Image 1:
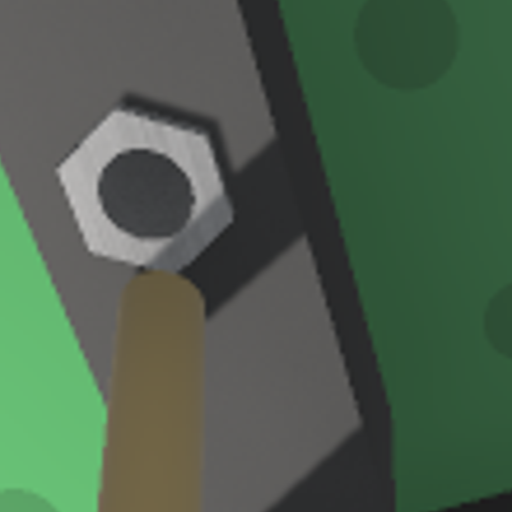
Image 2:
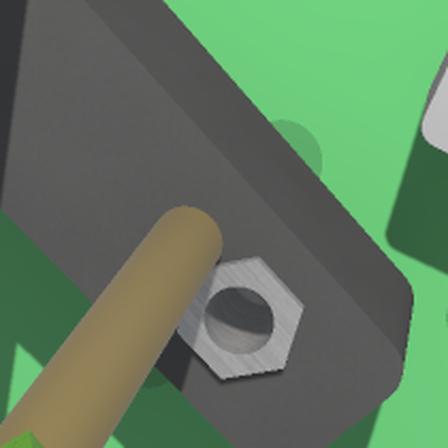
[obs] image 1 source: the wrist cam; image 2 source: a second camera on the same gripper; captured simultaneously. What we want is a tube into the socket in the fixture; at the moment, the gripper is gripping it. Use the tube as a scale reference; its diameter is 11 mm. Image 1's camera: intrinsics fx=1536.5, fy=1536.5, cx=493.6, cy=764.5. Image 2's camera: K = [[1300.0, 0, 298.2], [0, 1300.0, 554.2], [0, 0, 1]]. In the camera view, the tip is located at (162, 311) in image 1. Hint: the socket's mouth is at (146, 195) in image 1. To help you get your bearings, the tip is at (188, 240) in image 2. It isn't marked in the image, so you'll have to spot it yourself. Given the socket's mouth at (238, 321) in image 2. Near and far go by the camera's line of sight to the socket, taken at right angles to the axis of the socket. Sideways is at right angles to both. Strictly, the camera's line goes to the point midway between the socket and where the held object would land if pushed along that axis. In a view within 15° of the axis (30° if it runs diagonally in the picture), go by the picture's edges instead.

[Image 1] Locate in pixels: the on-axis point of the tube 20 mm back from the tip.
(157, 391)
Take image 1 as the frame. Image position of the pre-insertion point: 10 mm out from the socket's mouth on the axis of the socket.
(138, 234)
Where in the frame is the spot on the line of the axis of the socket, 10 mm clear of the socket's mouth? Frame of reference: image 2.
(228, 343)
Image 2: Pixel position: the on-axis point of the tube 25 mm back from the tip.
(146, 301)
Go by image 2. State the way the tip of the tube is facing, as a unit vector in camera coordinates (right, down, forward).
[0.16, -0.54, 0.82]
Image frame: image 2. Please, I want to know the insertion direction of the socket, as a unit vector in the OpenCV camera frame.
[0.13, -0.50, 0.86]
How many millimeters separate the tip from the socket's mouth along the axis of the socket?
1 mm
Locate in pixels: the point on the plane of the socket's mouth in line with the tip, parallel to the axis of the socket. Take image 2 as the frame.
(188, 239)
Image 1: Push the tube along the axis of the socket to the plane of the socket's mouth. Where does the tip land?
(162, 309)
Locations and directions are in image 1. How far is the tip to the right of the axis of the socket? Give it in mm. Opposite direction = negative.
4
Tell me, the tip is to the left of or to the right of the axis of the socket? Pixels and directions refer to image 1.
Right
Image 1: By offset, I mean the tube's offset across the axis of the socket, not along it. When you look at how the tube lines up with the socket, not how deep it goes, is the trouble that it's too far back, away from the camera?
Yes
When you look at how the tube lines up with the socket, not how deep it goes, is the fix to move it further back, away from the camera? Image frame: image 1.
No
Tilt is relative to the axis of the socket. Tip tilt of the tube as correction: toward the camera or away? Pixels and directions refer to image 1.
As correction, the tip should be tilted 3° toward the camera.
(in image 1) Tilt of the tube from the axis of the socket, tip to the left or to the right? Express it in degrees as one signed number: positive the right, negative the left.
-3
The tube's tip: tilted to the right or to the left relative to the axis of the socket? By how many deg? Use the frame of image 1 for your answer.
3 deg left
